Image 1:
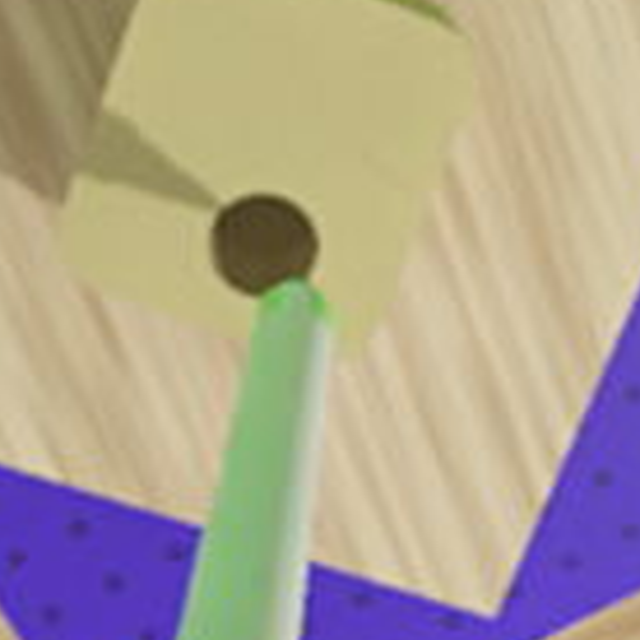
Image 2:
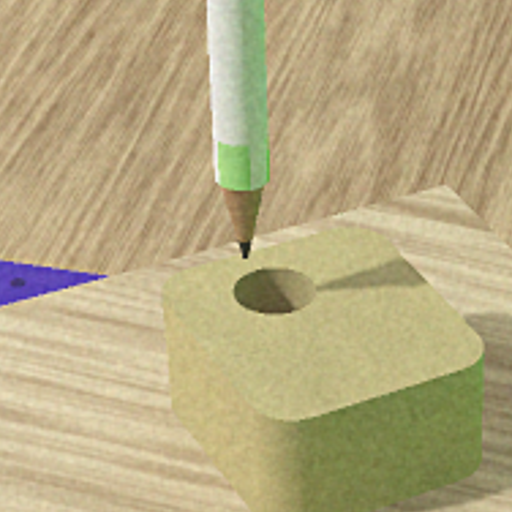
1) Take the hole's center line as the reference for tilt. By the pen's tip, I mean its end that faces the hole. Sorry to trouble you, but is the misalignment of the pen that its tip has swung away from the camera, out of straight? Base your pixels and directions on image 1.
No

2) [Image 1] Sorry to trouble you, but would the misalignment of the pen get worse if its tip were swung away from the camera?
No

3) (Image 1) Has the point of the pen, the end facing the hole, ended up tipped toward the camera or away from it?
Toward the camera

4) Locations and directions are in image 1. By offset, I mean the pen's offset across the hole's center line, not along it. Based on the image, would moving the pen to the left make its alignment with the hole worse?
No

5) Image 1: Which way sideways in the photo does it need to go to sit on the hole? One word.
left

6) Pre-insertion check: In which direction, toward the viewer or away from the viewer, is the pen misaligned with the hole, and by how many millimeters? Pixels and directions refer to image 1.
Away from the viewer, 1.4 mm

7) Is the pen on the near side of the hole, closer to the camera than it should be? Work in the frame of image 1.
No

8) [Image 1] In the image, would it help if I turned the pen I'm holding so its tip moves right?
No

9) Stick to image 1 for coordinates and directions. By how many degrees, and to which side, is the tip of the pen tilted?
3° to the right
